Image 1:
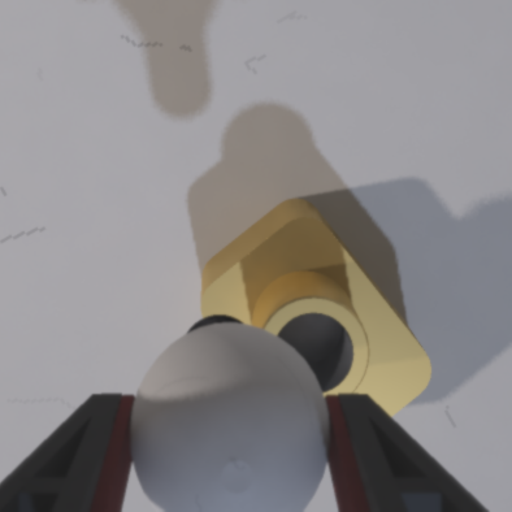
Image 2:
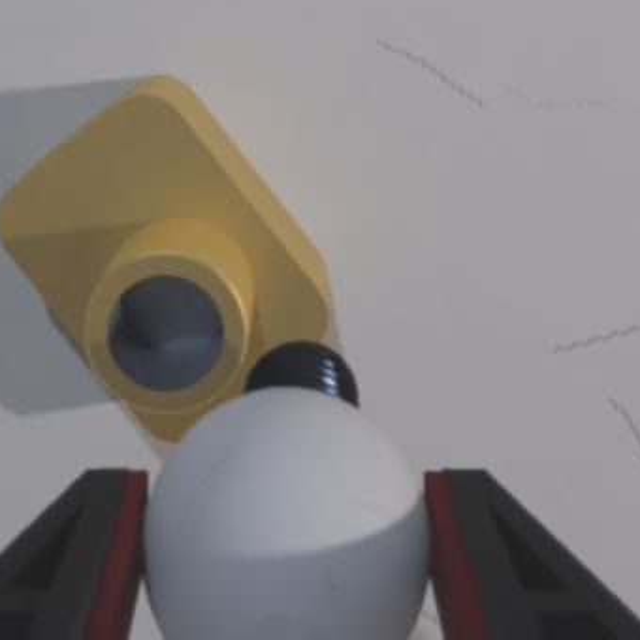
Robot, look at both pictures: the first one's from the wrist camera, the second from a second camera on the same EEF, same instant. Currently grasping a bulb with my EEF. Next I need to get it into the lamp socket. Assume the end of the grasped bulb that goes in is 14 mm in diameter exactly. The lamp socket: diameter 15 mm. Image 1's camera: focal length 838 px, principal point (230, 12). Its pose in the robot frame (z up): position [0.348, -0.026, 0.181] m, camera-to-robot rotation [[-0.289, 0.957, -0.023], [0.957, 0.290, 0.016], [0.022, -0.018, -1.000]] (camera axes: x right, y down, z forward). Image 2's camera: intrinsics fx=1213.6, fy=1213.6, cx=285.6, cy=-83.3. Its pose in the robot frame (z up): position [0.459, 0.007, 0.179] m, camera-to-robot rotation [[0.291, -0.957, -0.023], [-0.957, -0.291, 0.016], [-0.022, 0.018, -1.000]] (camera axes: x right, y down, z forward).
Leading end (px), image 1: (218, 353)
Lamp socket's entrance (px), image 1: (313, 353)
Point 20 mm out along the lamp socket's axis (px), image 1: (328, 401)
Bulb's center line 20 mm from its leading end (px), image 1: (225, 398)
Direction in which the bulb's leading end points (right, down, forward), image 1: [-0.06, 0.07, 1.00]
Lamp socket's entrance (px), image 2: (165, 333)
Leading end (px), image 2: (302, 394)
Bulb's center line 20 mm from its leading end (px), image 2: (292, 483)
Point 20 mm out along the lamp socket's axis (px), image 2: (143, 398)
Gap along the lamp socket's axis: 9 mm
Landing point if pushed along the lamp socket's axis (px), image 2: (302, 364)
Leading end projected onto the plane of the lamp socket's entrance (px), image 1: (218, 333)

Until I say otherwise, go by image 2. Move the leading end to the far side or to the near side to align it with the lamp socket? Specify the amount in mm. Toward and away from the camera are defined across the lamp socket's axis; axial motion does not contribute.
1 mm to the near side

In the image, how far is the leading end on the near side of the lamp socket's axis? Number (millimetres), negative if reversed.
-1

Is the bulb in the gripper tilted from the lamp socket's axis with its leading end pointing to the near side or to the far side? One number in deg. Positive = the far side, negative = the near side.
-3

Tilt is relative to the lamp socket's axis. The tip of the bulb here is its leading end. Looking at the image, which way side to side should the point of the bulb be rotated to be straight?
Left

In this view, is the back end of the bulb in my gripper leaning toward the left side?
Yes

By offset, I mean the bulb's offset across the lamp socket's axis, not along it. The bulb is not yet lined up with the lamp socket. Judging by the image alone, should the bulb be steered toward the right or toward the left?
Toward the left

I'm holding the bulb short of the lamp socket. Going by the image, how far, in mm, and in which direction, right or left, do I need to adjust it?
18 mm, left

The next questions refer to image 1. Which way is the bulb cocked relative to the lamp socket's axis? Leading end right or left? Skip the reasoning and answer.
Left

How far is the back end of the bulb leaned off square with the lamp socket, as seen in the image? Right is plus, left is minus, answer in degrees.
3°

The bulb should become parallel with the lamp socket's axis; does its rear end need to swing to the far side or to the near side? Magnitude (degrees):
2° to the far side
